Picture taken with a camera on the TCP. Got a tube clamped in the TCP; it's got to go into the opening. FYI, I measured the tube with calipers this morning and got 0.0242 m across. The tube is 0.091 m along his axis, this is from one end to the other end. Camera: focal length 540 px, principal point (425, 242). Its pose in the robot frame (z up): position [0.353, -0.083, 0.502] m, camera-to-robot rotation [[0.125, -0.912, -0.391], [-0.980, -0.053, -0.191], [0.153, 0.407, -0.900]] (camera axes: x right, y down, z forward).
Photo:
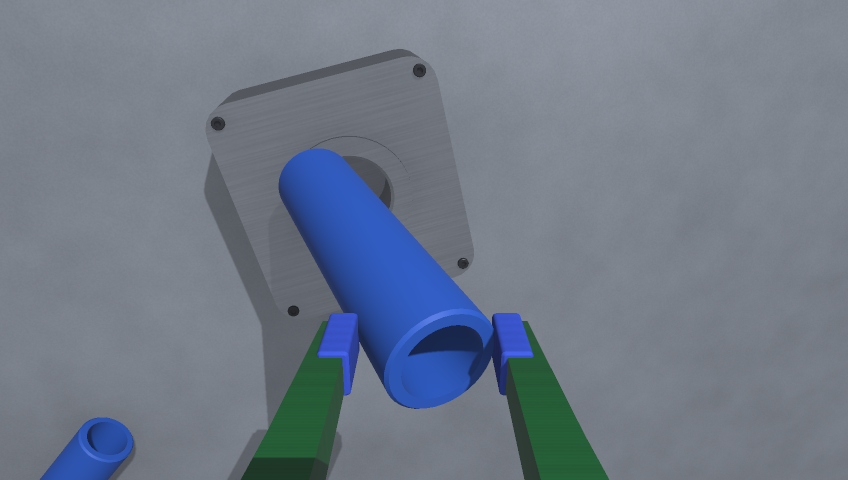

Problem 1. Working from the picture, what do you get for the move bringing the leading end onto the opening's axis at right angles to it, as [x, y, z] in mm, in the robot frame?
[-10.0, -12.3, 0.0]
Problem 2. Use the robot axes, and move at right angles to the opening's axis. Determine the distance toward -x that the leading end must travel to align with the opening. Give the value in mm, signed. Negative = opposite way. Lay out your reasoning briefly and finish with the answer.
Move to the right ≈ 11.6 mm, along [0.06, -1.00, 0.00]
Move away from the viewer ≈ 10.8 mm, along [-1.00, -0.06, 0.00]
x: 11.6 × 0.06 + 10.8 × -1.0 = -10.1 mm
=> 10.1
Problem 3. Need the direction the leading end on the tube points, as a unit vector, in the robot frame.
[0.07, 0.29, -0.95]
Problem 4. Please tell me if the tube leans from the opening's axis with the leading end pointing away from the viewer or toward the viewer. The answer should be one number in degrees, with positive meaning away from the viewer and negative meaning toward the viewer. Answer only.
-5
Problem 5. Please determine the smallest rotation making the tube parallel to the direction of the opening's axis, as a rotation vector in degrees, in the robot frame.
[-17, 4, 0]
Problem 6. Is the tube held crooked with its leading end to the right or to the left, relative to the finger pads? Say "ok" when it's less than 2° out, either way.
Left
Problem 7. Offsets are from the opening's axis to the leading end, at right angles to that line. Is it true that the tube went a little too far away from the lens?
No
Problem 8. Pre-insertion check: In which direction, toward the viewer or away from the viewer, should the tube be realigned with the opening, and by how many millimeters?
Away from the viewer, 10.8 mm
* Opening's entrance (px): (350, 198)
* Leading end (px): (316, 184)
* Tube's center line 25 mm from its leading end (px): (339, 216)
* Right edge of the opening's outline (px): (391, 199)
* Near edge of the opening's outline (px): (350, 158)
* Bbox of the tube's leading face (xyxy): [278, 148, 351, 217]
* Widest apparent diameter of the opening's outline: 83 px
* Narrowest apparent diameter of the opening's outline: 77 px
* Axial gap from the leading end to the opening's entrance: 16.5 mm
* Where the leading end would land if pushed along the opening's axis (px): (317, 169)
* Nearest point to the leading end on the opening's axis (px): (352, 215)
